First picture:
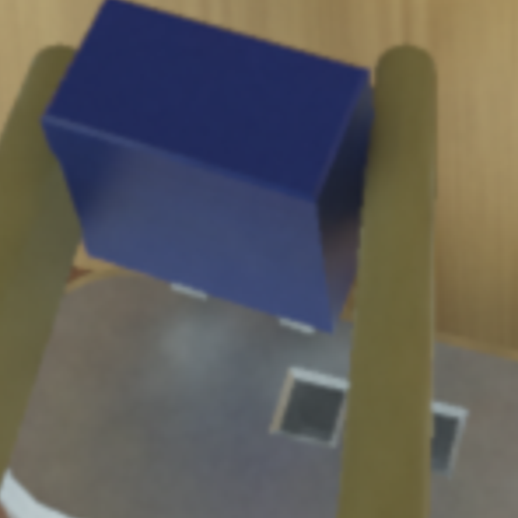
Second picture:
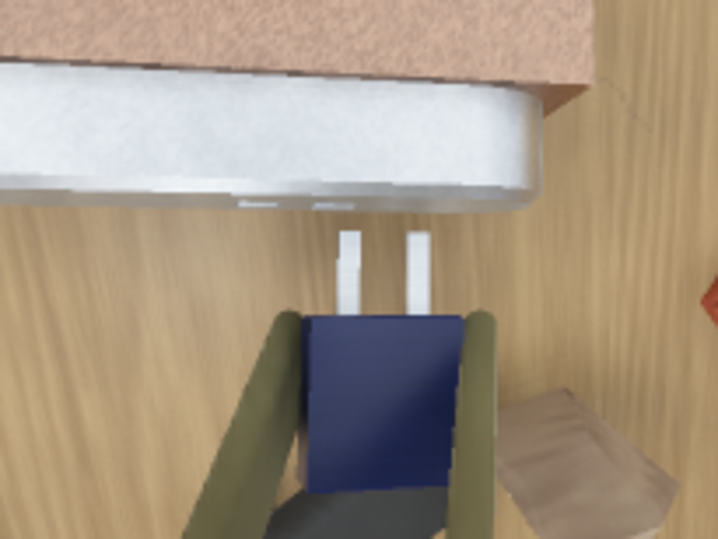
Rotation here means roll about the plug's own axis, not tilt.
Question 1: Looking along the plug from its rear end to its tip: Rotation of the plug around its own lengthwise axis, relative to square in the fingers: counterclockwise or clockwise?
Clockwise
